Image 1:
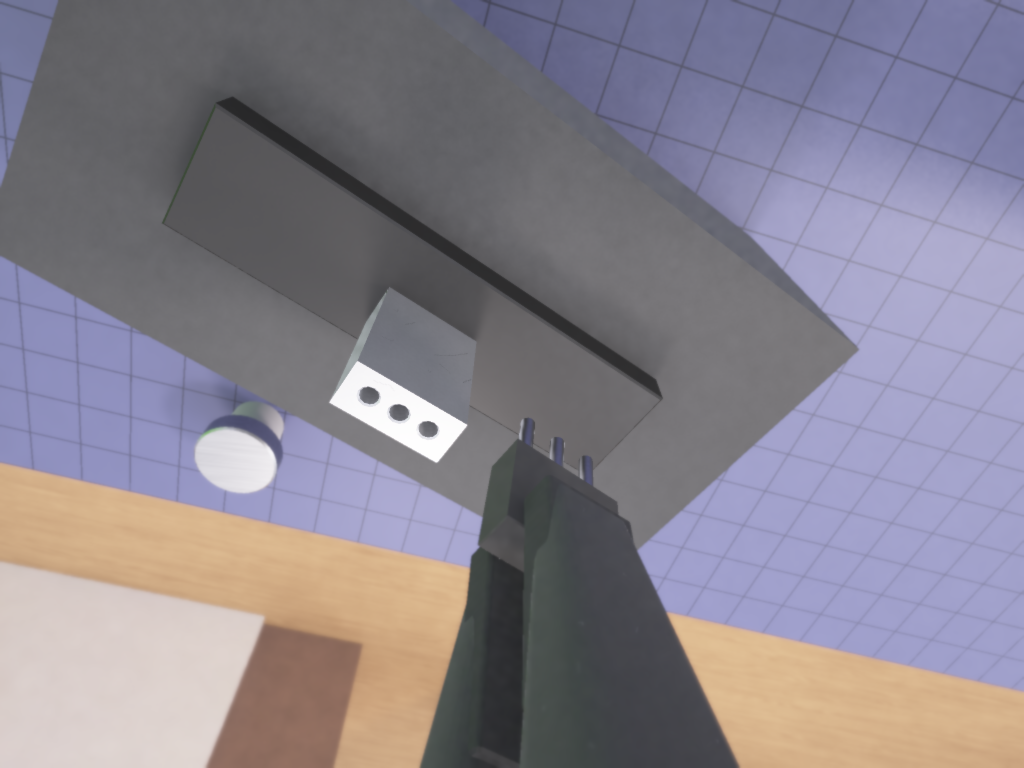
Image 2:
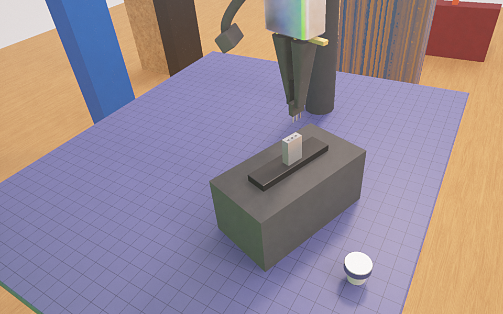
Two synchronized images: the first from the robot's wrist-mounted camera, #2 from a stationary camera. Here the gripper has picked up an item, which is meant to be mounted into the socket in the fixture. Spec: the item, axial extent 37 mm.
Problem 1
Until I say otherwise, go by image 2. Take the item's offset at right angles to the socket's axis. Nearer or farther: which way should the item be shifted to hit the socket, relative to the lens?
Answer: Nearer
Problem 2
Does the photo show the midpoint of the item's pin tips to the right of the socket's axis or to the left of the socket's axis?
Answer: Right
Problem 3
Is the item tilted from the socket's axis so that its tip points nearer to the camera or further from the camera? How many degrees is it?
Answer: Further, 5°
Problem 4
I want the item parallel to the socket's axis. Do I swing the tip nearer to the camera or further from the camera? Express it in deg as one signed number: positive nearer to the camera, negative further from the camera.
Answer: 5
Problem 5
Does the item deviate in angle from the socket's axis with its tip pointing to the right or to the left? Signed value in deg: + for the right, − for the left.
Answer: 0
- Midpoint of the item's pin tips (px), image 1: (557, 442)
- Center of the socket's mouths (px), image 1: (398, 413)
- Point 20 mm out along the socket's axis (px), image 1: (384, 466)
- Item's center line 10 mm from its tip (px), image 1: (555, 470)
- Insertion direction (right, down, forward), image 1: [0.02, -0.51, 0.86]
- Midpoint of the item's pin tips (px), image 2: (296, 119)
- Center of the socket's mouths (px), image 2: (291, 137)
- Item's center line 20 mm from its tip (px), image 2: (296, 109)
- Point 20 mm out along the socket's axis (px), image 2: (291, 126)
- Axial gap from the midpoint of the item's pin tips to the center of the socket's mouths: 9 mm
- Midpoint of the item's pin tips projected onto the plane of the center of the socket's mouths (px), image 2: (296, 124)
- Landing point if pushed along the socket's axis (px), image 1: (555, 419)
